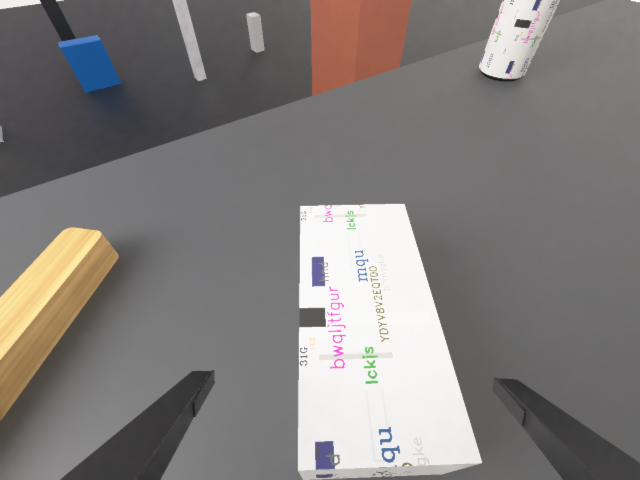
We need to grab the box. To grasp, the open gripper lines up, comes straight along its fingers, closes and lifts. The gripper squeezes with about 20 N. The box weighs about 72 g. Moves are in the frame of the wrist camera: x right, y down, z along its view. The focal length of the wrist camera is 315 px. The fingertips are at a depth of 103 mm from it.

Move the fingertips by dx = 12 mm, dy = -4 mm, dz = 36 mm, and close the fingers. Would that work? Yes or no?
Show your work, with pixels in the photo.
Open fingertips: [268, 331] and [474, 336]
Their height above the table: 30 mm
Way in: clear.
The fingers overlap it by 22 mm from their tips.
Width at the pads: 58 mm
Once gripped, the pads press on it head-on.
Weight: about 72 g
Center of mass: [361, 321]
The pads can hold that.
Answer: Yes

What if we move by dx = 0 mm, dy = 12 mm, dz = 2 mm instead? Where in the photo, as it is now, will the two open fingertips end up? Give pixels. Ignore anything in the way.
[216, 408] and [489, 415]

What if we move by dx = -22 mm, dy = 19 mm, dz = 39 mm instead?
[195, 380] and [396, 386]

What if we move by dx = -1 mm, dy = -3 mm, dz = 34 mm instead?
[238, 334] and [447, 339]

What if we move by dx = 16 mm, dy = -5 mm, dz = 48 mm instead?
[280, 322] and [470, 326]

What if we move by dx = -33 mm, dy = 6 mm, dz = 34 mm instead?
[166, 357] and [374, 362]

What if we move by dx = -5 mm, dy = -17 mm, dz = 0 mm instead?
[200, 323] and [478, 330]

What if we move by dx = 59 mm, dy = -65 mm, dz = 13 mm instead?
[386, 187] and [635, 191]
